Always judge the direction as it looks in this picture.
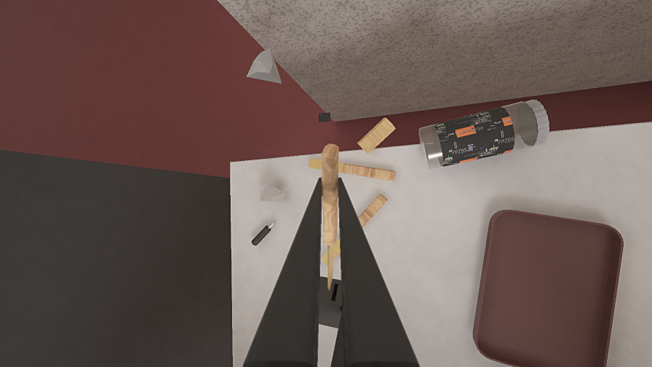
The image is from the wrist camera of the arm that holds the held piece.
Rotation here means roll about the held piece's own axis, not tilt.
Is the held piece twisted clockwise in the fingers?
Yes
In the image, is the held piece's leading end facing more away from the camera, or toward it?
Away
